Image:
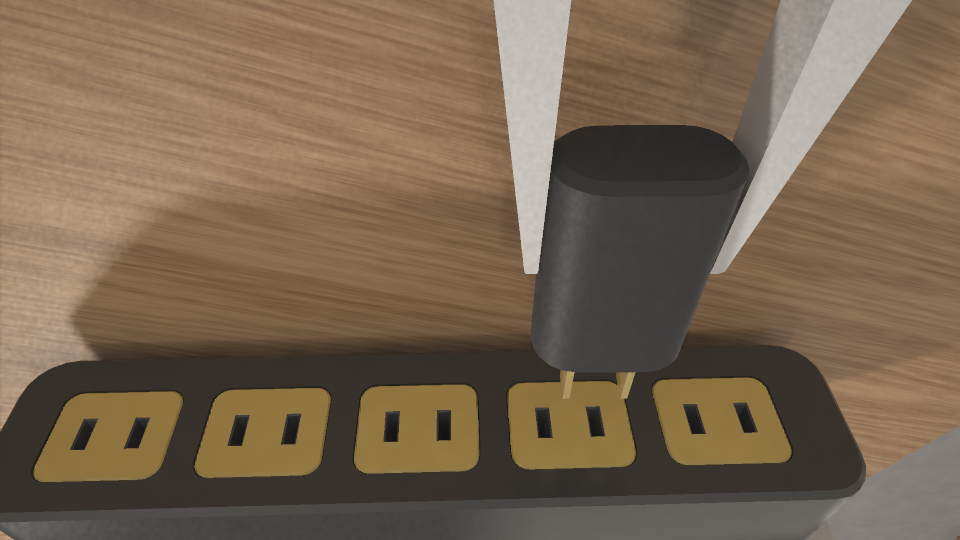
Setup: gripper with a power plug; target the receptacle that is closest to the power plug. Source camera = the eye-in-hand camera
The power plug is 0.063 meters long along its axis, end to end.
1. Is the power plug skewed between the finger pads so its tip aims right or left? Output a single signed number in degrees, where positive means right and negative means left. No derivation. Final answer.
0

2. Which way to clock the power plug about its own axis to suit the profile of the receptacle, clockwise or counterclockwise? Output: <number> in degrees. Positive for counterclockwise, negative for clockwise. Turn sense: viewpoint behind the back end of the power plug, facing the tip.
2

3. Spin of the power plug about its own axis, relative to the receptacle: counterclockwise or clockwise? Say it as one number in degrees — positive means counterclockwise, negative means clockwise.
-2

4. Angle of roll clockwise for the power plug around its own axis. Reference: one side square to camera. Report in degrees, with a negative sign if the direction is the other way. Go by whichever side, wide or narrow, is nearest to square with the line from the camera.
-19

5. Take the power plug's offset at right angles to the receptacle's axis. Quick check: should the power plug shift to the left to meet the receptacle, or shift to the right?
It should shift to the left.

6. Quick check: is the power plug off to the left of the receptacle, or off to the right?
It's off to the right.

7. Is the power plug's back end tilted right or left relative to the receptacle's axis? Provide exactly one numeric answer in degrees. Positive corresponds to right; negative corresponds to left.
-1

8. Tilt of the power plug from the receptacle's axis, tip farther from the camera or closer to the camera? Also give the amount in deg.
0°

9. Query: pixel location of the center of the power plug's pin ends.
[592, 387]

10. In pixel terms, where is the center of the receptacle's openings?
[569, 421]

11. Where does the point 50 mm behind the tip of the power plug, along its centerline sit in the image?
[632, 218]

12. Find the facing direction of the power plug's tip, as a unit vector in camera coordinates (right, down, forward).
[0.01, 0.69, 0.72]

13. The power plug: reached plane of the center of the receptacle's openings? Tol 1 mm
no

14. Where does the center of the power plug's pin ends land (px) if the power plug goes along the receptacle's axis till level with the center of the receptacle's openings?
[583, 425]
